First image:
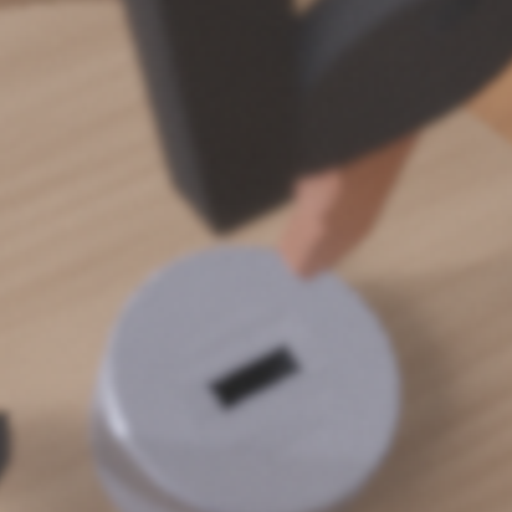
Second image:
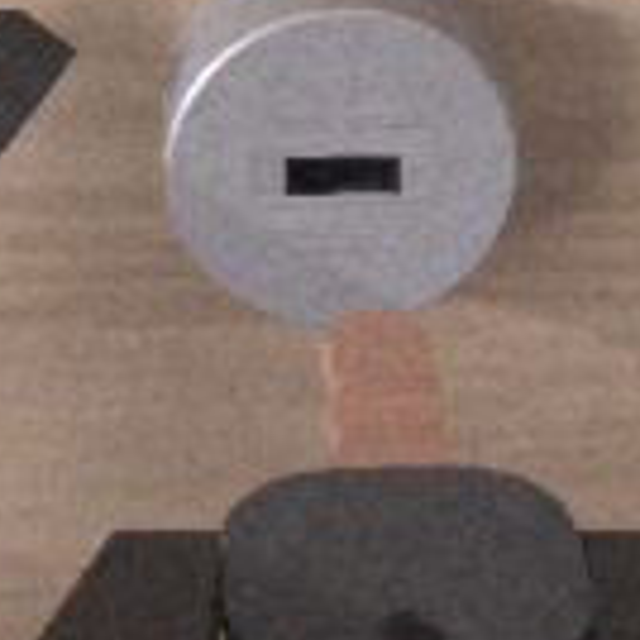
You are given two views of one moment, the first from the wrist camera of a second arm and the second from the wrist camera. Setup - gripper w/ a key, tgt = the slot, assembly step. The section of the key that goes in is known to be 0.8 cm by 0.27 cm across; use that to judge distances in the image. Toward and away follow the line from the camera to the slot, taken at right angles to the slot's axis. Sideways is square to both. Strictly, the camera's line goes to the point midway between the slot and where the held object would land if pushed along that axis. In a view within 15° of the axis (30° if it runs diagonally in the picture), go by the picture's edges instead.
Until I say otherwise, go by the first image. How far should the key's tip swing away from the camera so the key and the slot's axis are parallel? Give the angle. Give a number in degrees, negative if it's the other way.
0
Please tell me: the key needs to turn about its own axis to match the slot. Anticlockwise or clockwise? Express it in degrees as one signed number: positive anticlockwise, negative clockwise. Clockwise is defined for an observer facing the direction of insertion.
0
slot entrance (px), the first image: (255, 377)
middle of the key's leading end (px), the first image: (309, 262)
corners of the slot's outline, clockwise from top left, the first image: (204, 383), (285, 341), (305, 370), (224, 413)
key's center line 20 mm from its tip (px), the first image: (371, 128)
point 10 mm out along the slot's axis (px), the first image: (277, 328)
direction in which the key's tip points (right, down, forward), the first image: [-0.26, 0.48, 0.84]
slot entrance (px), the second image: (342, 175)
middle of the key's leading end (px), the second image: (364, 326)
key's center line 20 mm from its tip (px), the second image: (388, 492)
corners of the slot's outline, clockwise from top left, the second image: (284, 157), (400, 154), (400, 192), (285, 195)
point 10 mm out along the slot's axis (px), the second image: (352, 238)
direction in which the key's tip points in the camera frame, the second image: [-0.06, -0.47, 0.88]
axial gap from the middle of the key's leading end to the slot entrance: 22.3 mm
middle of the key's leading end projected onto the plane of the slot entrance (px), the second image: (341, 176)
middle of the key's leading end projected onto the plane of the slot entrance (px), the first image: (255, 378)
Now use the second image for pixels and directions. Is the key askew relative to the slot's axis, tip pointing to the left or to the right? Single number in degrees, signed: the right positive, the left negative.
0
